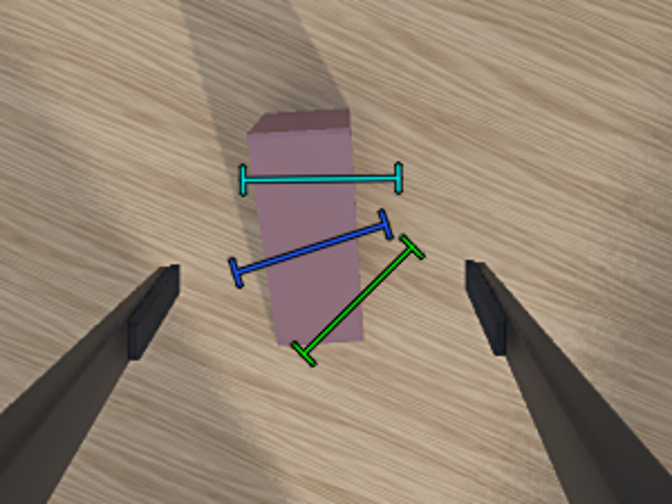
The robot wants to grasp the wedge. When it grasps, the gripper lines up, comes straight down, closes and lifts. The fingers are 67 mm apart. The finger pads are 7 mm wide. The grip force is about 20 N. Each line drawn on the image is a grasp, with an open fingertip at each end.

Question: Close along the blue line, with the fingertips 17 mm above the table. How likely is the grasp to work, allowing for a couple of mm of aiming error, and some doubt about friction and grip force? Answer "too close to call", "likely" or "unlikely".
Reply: likely
